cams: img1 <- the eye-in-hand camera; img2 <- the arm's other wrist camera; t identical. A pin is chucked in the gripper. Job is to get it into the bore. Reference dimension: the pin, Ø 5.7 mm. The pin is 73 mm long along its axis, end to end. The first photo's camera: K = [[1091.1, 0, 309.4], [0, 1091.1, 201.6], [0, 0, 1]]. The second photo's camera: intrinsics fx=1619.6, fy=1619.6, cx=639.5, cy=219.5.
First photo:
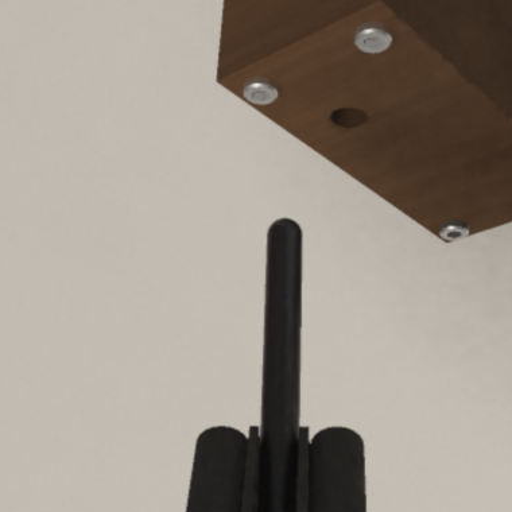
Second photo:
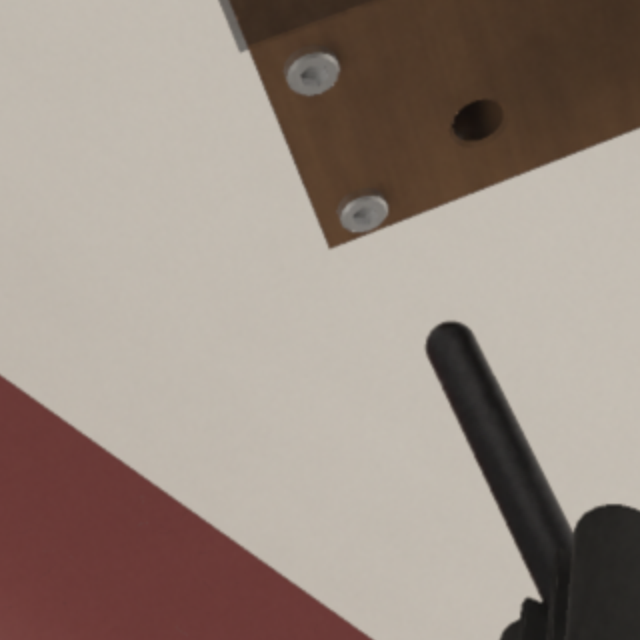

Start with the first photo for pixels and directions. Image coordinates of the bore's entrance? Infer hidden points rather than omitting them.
(348, 120)
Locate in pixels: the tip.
(285, 220)
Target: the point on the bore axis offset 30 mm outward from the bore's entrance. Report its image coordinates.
(346, 269)
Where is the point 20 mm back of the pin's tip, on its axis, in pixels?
(282, 337)
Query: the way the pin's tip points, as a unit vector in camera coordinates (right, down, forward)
[0.01, -0.87, 0.49]
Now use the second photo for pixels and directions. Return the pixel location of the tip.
(442, 328)
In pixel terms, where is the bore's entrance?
(479, 123)
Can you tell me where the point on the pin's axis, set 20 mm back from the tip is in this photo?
(508, 463)
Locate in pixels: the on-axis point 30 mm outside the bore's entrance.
(570, 294)
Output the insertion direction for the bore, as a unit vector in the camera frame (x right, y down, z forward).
[-0.40, -0.67, 0.63]
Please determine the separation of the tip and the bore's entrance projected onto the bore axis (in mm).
27
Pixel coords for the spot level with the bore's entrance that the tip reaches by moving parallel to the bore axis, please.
(372, 173)
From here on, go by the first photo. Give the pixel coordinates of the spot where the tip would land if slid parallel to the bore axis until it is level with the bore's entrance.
(291, 84)
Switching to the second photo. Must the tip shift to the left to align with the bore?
No
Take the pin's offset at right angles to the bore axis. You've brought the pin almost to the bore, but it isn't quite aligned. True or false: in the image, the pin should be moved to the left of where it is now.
False
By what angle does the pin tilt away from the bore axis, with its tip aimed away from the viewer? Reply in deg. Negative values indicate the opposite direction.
0
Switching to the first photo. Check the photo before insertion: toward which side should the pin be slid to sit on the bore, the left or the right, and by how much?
The right, 10 mm
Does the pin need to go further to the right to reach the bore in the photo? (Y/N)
Y
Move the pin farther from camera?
Yes
